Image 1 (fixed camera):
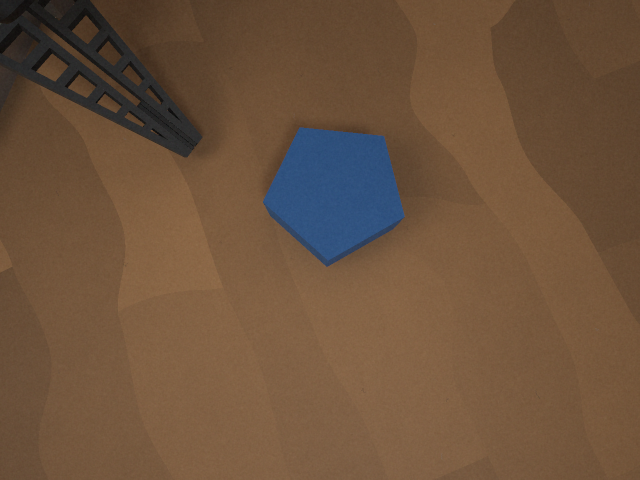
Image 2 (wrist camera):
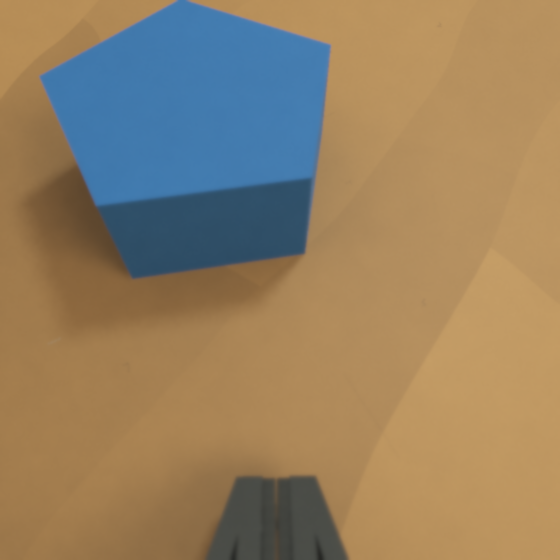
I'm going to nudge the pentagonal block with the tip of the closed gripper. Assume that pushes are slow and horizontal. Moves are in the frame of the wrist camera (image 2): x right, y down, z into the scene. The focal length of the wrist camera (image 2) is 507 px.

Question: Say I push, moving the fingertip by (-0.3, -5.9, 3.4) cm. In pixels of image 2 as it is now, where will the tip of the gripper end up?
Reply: (265, 172)

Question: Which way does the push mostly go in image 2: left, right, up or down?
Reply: up

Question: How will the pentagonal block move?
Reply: It slides, and turns counterclockwise by about 15° (seen from above).
